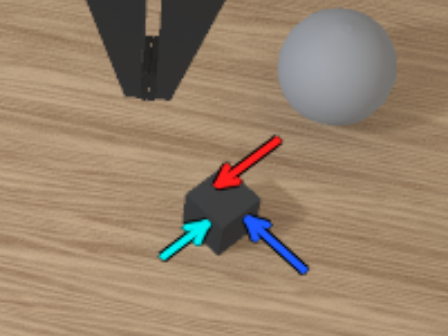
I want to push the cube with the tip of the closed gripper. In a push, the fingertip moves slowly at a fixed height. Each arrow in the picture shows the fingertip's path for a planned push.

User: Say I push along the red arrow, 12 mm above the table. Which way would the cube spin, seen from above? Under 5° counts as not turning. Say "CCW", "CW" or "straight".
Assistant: CCW
